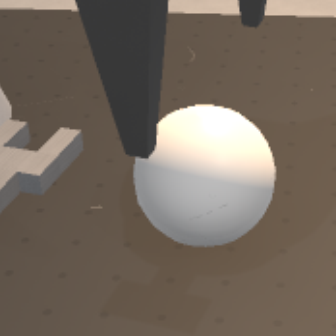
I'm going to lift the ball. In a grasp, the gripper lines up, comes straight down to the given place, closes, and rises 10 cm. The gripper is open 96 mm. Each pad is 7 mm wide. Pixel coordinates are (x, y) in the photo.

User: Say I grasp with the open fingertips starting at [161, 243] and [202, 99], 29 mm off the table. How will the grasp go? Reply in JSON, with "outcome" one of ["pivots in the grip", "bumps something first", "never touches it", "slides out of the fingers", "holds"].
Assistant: {"outcome": "holds"}
